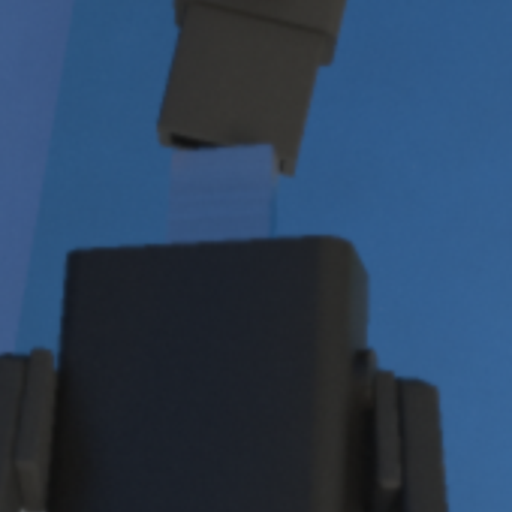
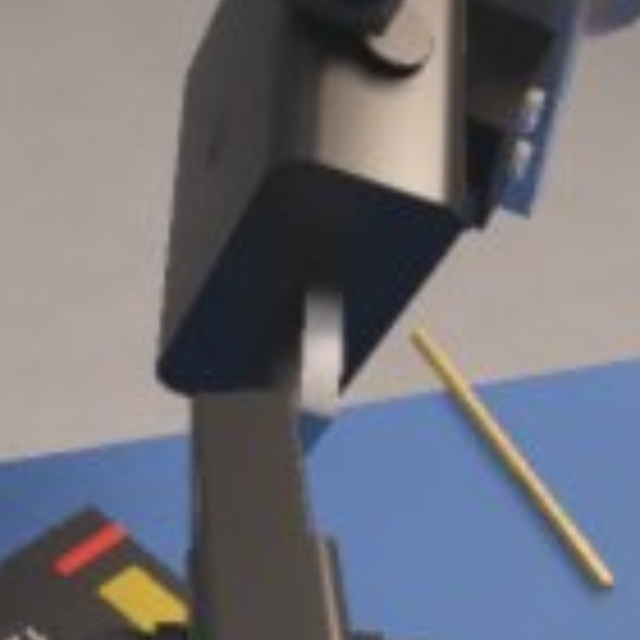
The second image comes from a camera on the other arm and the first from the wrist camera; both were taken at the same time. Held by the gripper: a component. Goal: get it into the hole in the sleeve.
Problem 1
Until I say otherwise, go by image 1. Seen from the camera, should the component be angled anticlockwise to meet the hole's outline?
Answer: No
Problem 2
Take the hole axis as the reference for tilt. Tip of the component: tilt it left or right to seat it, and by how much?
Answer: Right by 9°
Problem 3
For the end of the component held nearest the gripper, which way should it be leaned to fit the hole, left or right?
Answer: left
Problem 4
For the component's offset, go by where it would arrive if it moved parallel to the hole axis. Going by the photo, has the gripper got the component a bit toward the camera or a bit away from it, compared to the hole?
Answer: A bit toward the camera, 4 mm.
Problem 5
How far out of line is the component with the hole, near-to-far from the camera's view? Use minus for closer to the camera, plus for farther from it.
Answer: -4 mm
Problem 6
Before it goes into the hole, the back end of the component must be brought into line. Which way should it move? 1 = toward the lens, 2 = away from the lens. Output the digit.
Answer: 2
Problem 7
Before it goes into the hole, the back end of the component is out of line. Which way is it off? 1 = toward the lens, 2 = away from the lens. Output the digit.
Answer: 1
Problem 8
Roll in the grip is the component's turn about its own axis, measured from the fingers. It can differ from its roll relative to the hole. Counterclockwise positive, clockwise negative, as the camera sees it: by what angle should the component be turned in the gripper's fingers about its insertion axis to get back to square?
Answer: -19°
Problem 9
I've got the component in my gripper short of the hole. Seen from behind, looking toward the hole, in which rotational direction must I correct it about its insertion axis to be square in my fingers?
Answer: Clockwise
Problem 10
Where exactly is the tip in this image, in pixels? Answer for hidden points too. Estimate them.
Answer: [225, 153]
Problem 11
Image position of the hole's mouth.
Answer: [226, 152]
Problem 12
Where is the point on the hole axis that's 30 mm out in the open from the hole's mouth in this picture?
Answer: [170, 393]
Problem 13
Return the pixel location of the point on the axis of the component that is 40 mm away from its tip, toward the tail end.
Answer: [207, 490]
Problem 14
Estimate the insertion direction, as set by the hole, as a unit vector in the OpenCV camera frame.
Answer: [0.22, -0.97, 0.06]
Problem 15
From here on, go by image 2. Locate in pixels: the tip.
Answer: [289, 451]
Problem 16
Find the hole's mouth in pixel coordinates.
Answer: [239, 468]
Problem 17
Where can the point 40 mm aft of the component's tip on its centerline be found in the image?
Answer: [313, 70]
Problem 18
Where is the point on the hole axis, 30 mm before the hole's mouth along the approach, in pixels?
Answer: [209, 214]
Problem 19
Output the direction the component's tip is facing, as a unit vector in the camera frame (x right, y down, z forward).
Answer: [-0.04, 0.91, -0.41]
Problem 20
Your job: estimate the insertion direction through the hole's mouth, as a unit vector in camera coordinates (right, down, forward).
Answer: [0.12, 0.83, -0.55]
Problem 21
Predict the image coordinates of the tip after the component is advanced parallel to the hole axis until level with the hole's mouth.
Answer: [291, 465]
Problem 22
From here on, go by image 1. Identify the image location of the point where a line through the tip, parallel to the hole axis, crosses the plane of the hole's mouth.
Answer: [228, 141]
